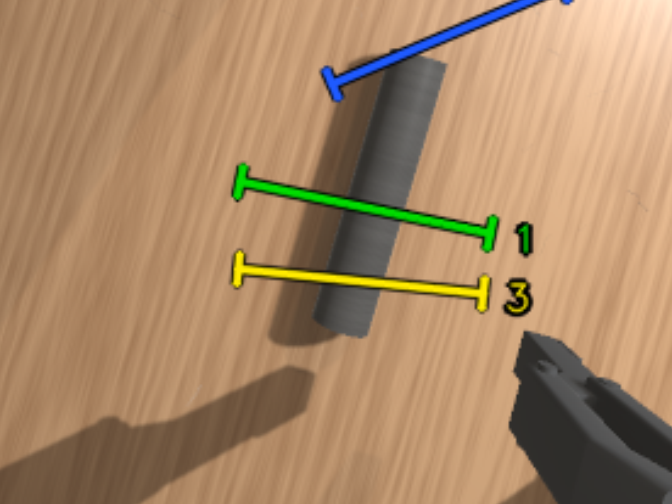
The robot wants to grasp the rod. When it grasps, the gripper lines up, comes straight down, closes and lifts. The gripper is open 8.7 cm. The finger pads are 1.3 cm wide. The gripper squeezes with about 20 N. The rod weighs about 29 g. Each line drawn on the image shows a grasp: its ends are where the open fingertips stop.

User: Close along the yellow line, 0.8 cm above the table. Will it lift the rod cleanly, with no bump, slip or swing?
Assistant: Yes.
